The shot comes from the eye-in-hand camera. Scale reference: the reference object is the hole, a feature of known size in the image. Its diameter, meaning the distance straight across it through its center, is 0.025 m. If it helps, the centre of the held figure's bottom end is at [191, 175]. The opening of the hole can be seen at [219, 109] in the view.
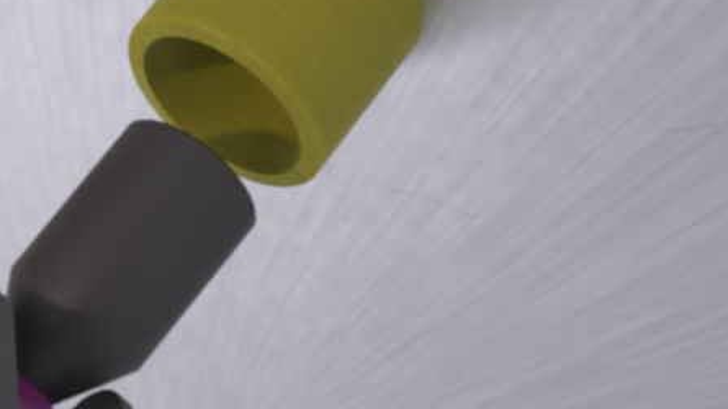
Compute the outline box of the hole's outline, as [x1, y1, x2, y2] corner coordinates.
[143, 36, 300, 174]
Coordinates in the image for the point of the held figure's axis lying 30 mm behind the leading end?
[46, 353]
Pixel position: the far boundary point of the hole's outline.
[195, 141]
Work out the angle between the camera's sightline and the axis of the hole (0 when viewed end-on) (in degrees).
64 degrees
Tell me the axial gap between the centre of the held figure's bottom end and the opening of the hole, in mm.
10 mm
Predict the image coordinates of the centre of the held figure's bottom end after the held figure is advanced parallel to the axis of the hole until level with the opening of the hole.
[236, 118]
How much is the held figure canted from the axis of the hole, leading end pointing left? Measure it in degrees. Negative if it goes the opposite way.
-1
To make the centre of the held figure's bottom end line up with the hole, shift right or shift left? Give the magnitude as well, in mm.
Left, 2 mm
